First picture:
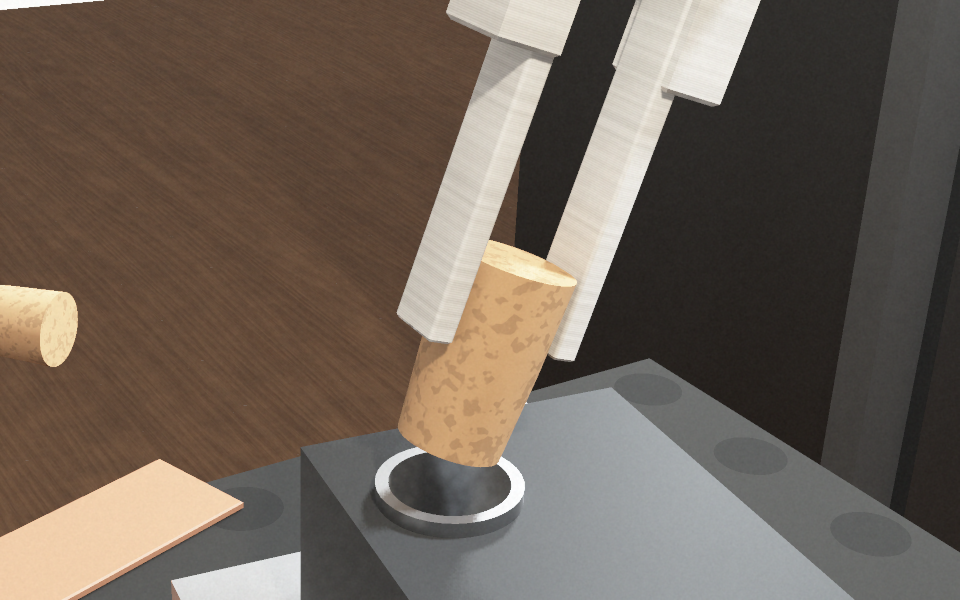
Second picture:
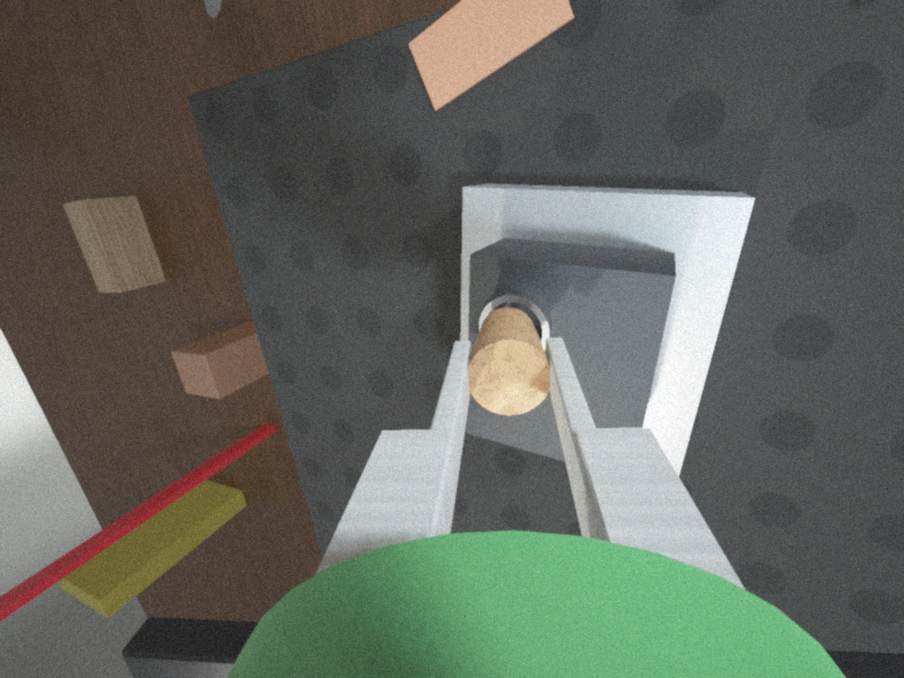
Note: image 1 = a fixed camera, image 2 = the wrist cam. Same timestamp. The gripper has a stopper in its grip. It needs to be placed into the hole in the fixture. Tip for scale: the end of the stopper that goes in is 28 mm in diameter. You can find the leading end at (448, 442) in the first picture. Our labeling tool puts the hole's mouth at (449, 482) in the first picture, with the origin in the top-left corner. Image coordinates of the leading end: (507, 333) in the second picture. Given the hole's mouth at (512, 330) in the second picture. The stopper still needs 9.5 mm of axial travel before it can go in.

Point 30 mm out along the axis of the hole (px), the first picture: (455, 367)
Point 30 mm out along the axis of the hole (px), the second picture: (490, 355)
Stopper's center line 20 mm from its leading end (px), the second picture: (507, 350)
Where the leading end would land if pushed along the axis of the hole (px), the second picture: (513, 326)
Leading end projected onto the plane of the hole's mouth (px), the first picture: (447, 477)

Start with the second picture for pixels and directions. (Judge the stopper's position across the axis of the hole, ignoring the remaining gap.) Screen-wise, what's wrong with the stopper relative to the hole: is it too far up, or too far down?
It's too far up on the screen.

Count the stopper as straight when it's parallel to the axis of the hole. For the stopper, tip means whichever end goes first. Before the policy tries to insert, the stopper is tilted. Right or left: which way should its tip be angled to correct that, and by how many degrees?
Right, 19.4 degrees

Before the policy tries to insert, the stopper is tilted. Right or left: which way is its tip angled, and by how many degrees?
Left, 19.4 degrees
